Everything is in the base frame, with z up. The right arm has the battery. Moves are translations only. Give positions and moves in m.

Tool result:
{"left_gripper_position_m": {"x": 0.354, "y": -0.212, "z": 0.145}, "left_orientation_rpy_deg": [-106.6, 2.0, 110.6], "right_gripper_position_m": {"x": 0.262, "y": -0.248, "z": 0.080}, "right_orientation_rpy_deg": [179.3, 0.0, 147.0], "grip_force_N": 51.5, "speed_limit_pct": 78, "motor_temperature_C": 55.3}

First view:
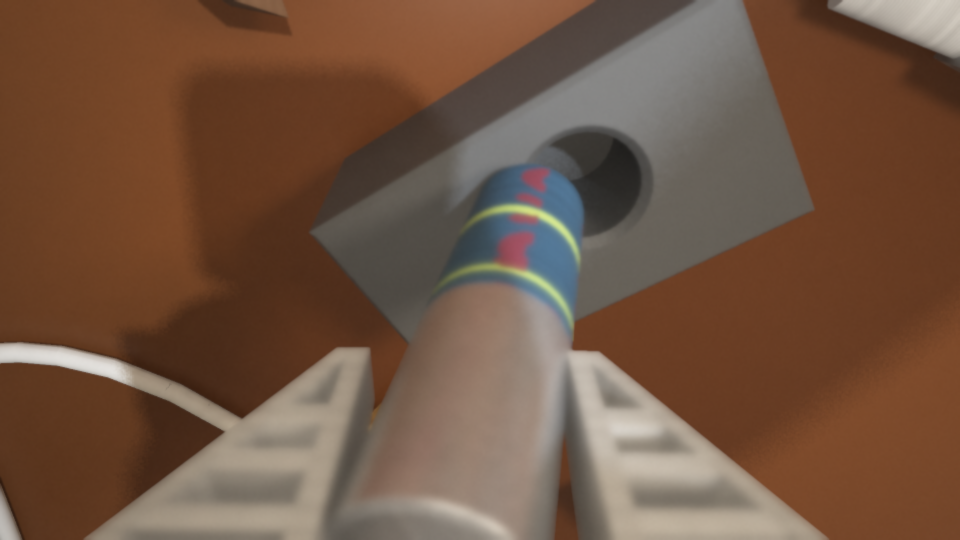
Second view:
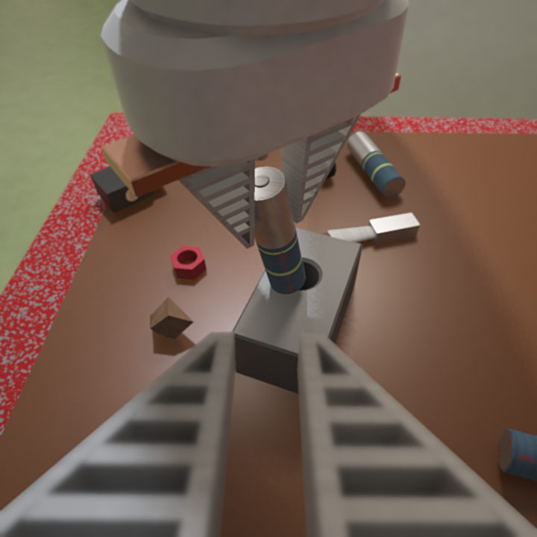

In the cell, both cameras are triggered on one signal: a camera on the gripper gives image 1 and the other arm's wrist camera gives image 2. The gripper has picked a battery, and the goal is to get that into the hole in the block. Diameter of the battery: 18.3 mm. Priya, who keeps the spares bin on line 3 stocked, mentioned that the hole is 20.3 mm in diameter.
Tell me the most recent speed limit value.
78%

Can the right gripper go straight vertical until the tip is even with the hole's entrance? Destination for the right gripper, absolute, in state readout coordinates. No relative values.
{"x": 0.262, "y": -0.248, "z": 0.076}
